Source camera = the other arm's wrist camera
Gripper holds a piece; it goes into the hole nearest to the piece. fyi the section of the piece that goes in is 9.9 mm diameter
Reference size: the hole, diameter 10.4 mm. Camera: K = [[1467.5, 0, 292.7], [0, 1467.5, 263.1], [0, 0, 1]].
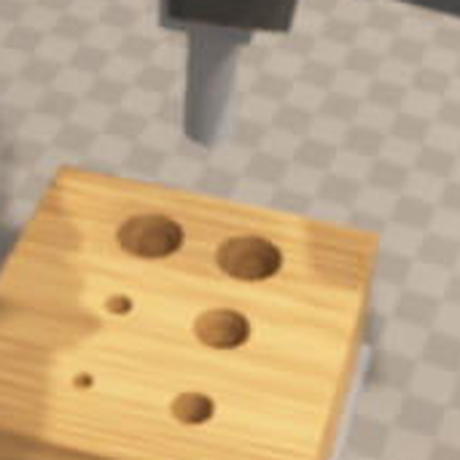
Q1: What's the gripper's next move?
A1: It's lined up and straight, so push it straight in.
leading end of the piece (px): [208, 134]
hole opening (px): [192, 406]
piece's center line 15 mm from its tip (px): [212, 71]
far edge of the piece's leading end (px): [209, 123]
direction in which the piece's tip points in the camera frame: [-0.09, 0.73, 0.68]
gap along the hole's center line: 8.02 cm
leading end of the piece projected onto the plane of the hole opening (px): [192, 407]
